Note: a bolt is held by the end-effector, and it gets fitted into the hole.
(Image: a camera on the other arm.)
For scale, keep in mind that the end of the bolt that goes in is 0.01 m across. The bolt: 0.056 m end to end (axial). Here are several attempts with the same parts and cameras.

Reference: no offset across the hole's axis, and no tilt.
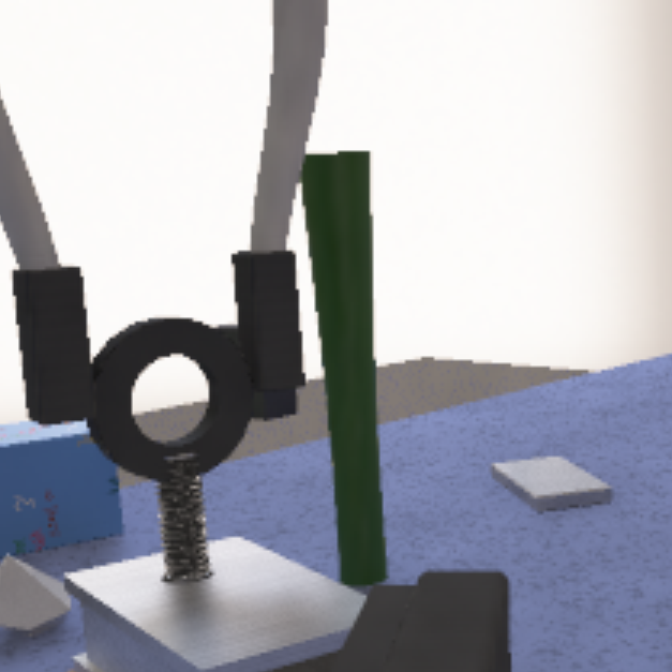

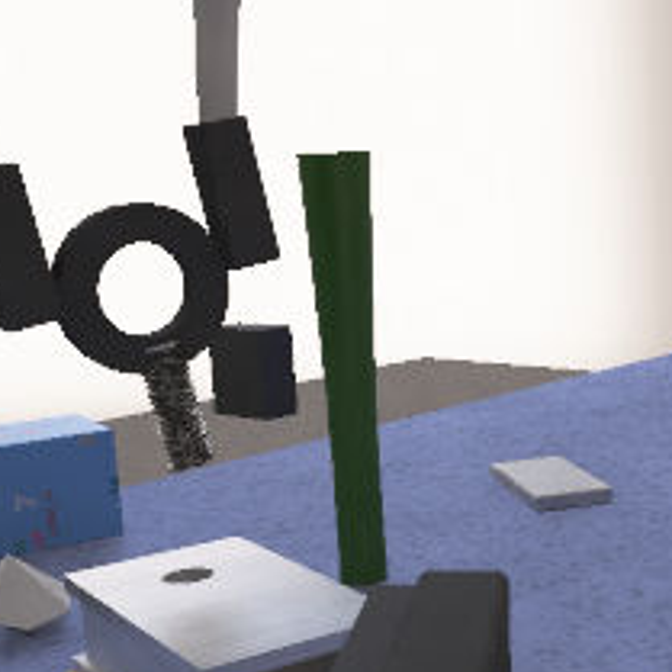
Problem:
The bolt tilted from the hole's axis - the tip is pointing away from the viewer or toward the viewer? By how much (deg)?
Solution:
4° away
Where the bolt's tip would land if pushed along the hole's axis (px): [202, 579]

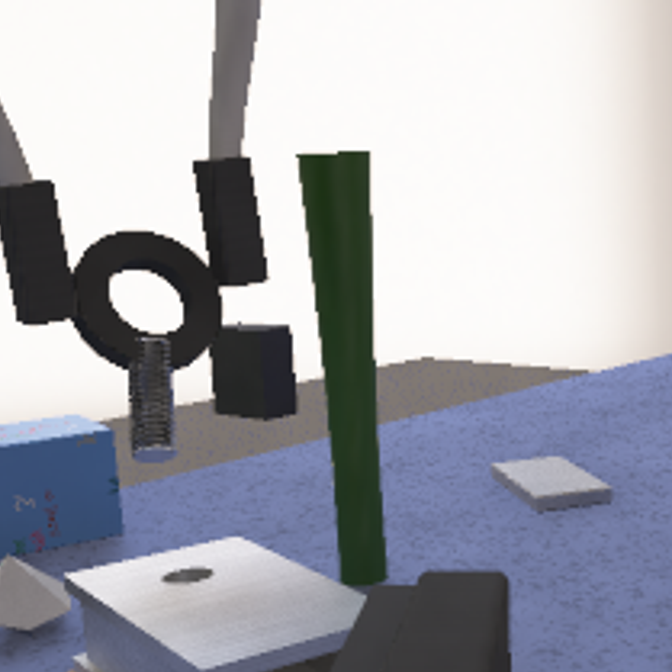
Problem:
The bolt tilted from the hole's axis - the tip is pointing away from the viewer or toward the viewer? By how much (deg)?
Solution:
32° toward
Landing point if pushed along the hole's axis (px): [164, 561]

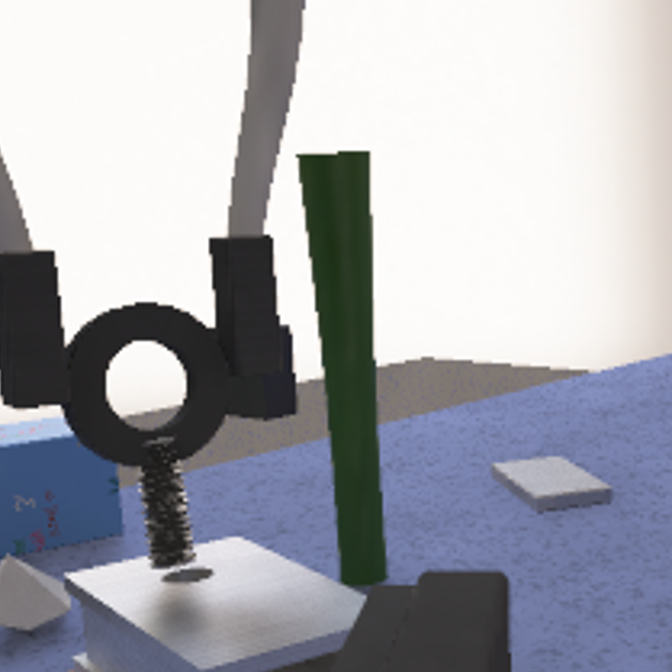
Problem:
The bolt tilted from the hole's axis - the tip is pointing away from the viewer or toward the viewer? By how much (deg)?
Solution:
7° toward
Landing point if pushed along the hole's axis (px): [175, 582]

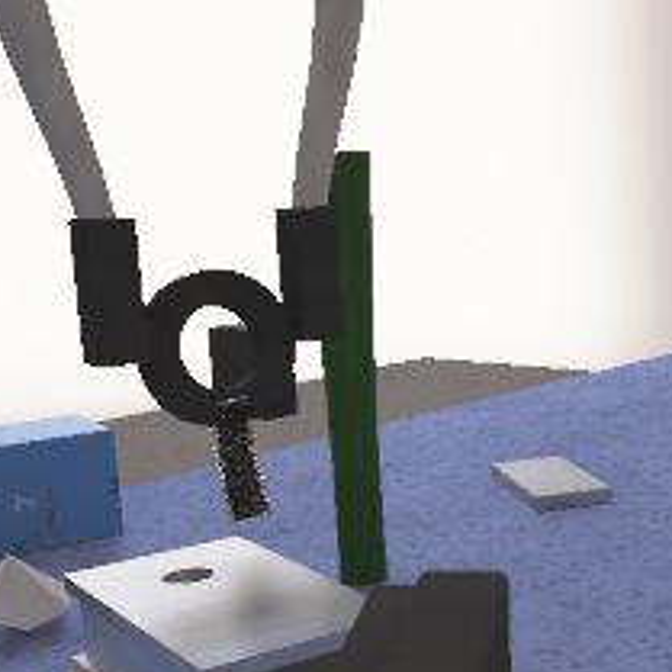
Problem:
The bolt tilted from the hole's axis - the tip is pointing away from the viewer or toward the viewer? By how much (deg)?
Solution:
8° toward
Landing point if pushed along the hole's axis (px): [253, 560]

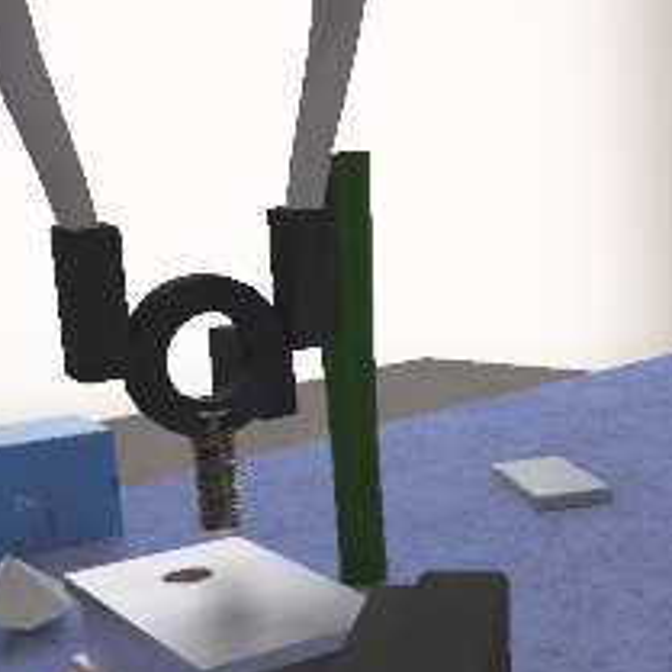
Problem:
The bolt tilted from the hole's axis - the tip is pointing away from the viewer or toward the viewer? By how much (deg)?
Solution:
5° away
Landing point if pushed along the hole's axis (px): [223, 567]

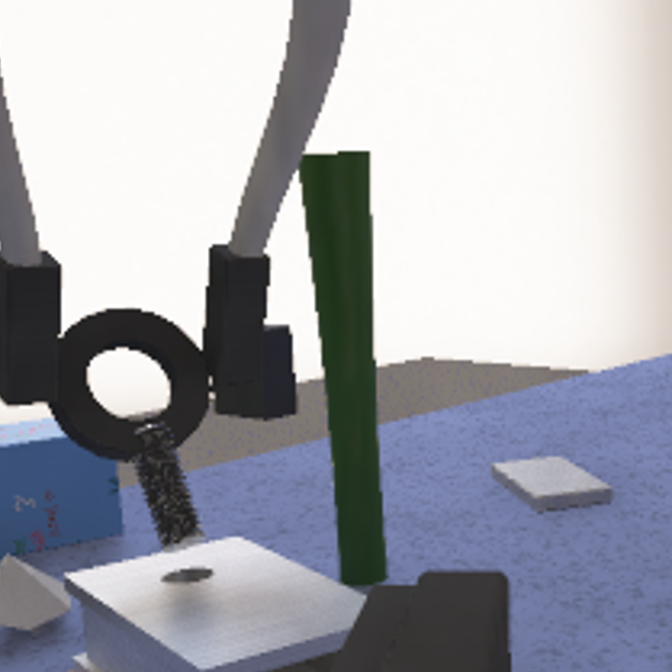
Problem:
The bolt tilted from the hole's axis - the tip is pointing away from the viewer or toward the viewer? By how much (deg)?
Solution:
25° toward
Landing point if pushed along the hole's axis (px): [188, 573]

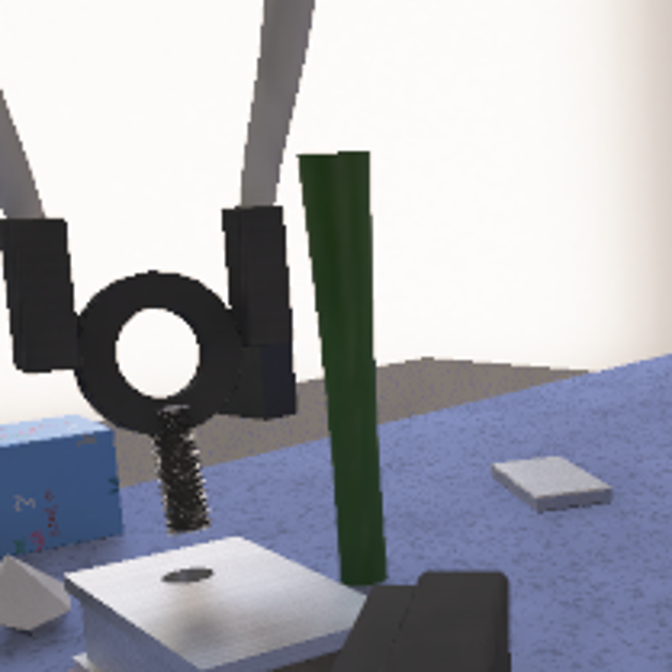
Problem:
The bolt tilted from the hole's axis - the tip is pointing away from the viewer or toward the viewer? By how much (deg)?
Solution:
7° toward
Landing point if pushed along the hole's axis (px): [193, 576]
